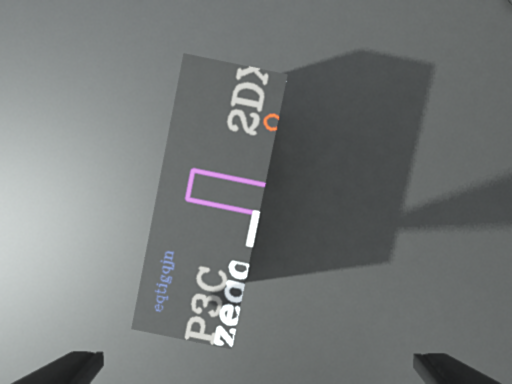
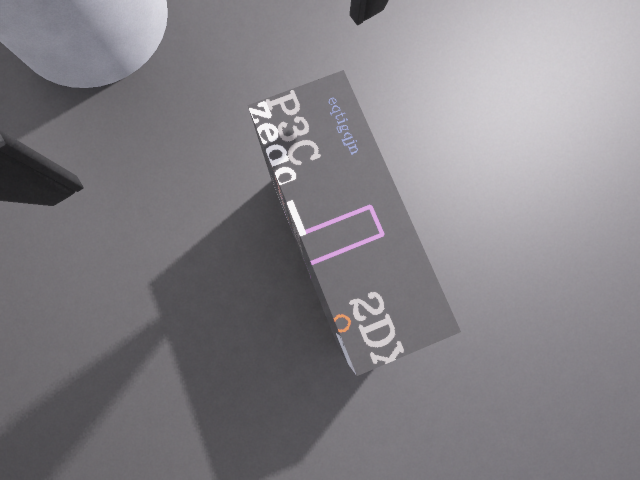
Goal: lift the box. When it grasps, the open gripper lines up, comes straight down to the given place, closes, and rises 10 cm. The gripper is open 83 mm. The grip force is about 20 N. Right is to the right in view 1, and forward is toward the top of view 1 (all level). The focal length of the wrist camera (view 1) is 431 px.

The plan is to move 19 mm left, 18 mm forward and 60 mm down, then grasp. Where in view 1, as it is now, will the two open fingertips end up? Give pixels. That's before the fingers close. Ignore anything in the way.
(109, 248) and (313, 249)

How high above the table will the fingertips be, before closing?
59 mm

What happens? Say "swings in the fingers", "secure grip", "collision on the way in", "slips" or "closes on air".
secure grip
